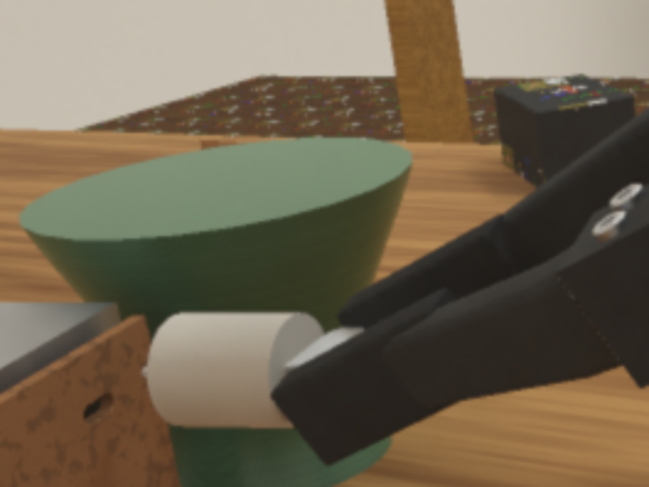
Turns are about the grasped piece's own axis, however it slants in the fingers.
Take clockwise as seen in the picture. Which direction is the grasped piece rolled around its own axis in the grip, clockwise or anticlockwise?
clockwise
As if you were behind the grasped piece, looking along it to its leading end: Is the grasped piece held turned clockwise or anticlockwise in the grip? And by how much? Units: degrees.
8° clockwise
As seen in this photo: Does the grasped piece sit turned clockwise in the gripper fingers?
yes
